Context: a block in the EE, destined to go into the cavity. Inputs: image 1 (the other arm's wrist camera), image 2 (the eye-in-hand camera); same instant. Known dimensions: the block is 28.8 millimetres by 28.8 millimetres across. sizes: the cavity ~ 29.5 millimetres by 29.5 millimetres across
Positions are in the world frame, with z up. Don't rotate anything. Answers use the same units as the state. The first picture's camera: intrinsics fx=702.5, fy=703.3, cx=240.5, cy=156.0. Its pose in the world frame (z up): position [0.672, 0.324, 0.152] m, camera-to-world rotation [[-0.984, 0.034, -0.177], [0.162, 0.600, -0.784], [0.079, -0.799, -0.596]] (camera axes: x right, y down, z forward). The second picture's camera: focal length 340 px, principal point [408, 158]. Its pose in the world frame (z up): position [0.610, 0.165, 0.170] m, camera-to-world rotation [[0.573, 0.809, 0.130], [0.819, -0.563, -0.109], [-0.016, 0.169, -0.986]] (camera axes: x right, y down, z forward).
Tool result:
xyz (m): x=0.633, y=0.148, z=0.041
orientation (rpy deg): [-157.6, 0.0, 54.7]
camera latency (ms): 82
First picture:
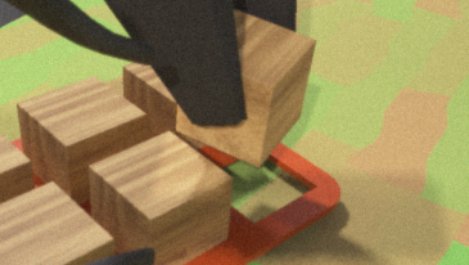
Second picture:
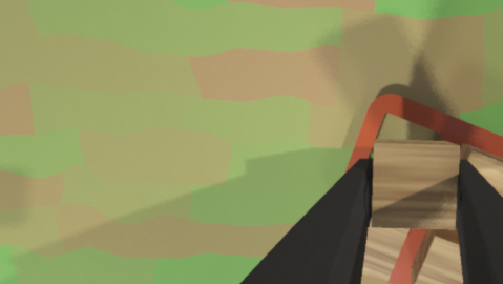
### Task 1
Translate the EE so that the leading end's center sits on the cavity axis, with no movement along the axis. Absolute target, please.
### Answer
x=0.626, y=0.148, z=0.041
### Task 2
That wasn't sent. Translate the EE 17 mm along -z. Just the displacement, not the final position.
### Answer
x=0.000, y=0.000, z=-0.017
